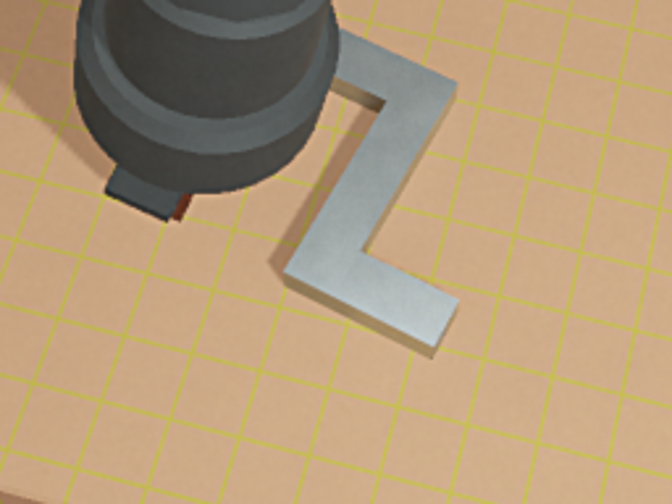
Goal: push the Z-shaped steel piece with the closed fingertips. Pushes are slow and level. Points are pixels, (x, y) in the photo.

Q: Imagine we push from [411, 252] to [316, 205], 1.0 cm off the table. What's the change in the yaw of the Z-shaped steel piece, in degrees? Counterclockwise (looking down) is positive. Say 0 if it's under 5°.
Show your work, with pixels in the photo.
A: In the photo, it goes mostly left.
The center of mass is at [373, 182].
The push's line passes below the center of mass.
Pushing left, below the center of mass, turns it clockwise.
Answer: -22
